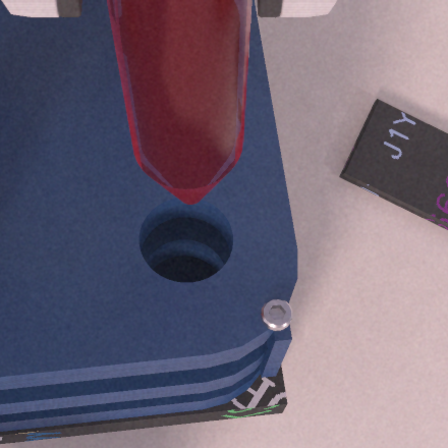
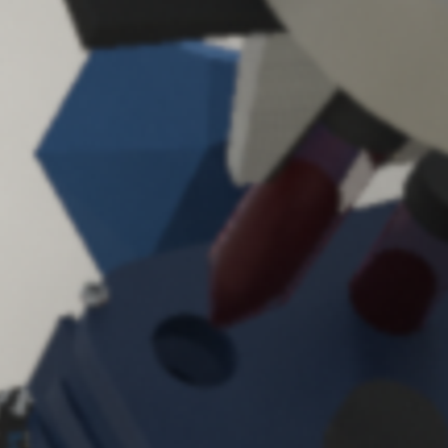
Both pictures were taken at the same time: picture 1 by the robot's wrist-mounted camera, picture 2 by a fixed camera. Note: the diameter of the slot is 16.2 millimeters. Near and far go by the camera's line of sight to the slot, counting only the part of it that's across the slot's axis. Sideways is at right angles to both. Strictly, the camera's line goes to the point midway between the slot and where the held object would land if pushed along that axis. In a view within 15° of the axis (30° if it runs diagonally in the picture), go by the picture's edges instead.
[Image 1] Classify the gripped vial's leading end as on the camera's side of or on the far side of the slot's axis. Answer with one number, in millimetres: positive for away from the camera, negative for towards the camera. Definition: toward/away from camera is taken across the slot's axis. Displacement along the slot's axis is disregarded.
+2.0
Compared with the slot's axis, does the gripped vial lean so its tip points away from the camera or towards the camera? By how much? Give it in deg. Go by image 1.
0°
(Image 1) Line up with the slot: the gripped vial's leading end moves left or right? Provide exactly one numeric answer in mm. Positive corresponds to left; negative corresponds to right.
+0.5
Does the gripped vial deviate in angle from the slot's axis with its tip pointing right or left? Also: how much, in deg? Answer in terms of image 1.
Right, 3°
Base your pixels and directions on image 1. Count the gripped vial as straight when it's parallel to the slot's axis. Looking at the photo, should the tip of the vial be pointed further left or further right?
It should be pointed further left.
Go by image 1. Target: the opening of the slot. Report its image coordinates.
[186, 239]
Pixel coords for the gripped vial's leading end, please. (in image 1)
[190, 193]
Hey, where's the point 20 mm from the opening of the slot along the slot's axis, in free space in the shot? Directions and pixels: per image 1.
[188, 175]
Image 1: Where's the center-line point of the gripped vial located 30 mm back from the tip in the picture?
[183, 60]
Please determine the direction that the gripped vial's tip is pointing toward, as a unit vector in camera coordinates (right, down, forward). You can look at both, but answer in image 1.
[0.05, 0.28, 0.96]
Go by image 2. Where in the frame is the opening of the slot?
[195, 350]
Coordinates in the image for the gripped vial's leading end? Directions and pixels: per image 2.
[219, 321]
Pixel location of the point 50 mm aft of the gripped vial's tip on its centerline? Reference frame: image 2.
[342, 135]
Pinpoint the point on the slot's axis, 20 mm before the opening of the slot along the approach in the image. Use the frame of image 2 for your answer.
[234, 281]
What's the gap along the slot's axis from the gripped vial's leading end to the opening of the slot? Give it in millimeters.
11.5 mm
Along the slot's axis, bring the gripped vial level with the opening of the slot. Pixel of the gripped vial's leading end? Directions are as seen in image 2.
[196, 359]
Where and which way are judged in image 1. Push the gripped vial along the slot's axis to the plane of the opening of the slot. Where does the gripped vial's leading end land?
[189, 228]
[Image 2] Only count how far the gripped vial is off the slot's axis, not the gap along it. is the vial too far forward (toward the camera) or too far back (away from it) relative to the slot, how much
too far forward, 1.8 mm
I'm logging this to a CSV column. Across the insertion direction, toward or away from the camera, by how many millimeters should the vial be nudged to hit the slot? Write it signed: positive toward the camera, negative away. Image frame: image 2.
-1.8
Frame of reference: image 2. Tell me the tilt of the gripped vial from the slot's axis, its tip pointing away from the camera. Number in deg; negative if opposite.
-2
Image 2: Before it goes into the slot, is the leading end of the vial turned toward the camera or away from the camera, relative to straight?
toward
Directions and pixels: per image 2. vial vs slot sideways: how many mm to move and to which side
1.1 mm, left
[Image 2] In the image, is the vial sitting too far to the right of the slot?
Yes
